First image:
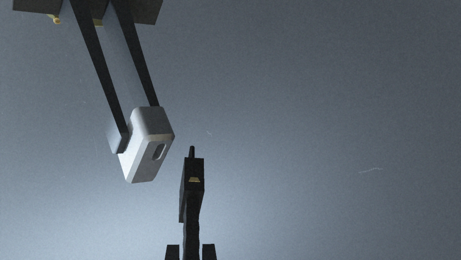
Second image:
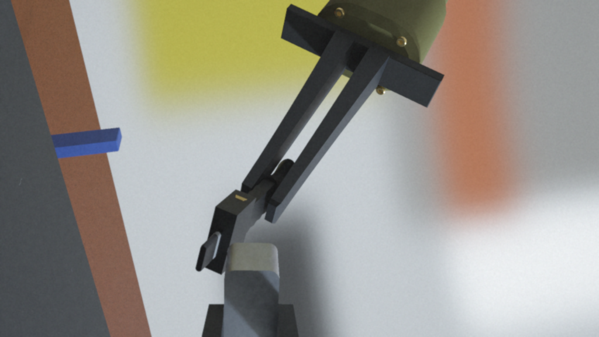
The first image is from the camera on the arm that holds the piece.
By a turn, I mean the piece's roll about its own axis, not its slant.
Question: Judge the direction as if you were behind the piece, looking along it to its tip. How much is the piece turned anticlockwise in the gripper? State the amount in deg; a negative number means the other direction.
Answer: -6

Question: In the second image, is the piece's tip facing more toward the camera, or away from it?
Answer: Toward
